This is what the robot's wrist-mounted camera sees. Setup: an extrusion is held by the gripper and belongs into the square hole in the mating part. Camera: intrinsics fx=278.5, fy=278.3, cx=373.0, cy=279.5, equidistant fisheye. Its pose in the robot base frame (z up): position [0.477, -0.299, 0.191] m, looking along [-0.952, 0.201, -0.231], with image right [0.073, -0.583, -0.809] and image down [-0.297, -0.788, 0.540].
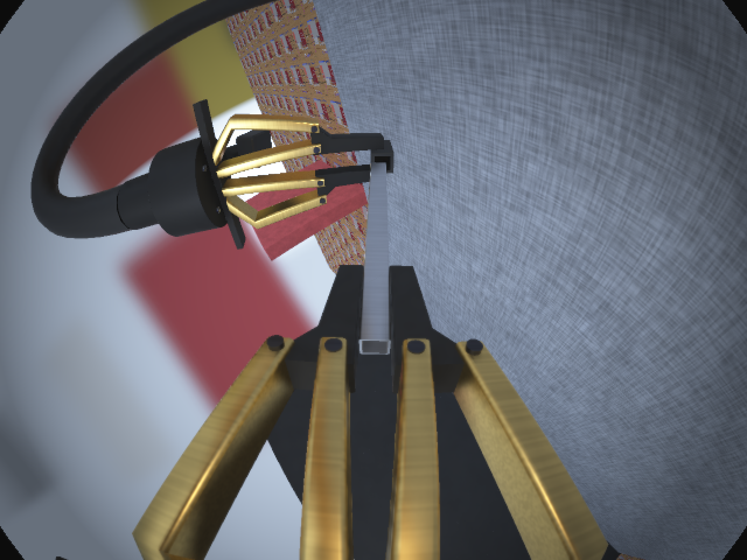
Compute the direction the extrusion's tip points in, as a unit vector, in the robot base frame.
[-0.42, 0.70, -0.57]

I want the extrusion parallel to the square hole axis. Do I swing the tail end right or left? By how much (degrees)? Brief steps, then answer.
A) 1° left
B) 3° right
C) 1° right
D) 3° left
Tip at (378, 169)
50 mm back along its center line: (377, 209)
If it were straight, that would be at (382, 206)
The difference has a component of 5.8 px left
At about 1.92 px/mm, that's 5.8 / 1.92 = 3.0 mm
Its tail end leans asin(3.0 / 50) = 3° that way, so its tip points right
=> B

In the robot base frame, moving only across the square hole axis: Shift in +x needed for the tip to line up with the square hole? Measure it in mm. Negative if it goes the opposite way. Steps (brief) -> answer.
Move right ≈ 3.5 mm, along [0.19, -0.49, -0.85]
Move away from the camera ≈ -0.4 mm, along [-0.87, -0.49, 0.09]
x: 3.5 × 0.19 + -0.4 × -0.87 = 1.0 mm
=> 1.0

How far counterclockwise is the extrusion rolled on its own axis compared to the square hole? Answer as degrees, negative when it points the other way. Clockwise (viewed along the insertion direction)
-1

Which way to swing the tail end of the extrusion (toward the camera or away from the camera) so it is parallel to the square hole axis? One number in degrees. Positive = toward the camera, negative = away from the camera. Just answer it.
2

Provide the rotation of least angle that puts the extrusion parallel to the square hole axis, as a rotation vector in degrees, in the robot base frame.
[3, 3, 1]
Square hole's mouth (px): (382, 163)
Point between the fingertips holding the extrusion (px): (376, 278)
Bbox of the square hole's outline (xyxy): [374, 156, 390, 170]
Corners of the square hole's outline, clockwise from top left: (374, 156), (390, 156), (390, 170), (374, 170)
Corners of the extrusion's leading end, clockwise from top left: (370, 162), (386, 162), (385, 175), (370, 175)
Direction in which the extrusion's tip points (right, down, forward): [0.02, -0.74, 0.67]
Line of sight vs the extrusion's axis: 25°
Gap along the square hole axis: 8.1 mm
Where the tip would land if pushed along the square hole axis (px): (377, 164)
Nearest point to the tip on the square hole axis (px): (383, 167)
